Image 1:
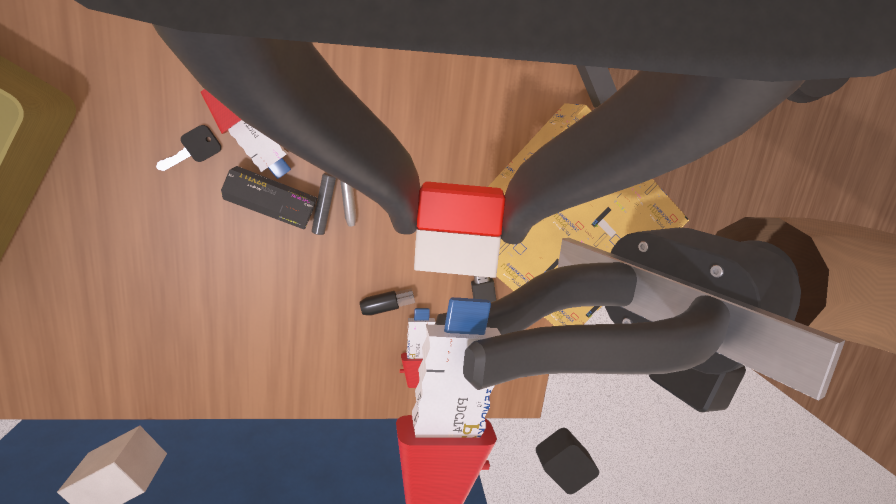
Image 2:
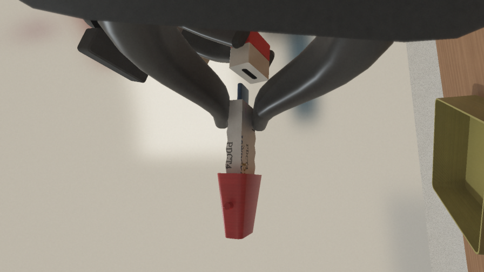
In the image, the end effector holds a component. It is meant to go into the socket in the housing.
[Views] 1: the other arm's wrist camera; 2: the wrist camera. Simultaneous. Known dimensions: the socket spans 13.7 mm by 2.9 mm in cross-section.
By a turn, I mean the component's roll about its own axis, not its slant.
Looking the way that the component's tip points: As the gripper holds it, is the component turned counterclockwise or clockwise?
Counterclockwise

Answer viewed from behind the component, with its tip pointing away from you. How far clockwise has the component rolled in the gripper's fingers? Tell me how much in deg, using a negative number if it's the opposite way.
-21

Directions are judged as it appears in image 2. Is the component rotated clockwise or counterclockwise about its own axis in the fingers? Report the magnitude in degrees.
21° counterclockwise

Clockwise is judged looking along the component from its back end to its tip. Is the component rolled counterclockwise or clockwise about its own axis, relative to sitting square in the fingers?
Counterclockwise
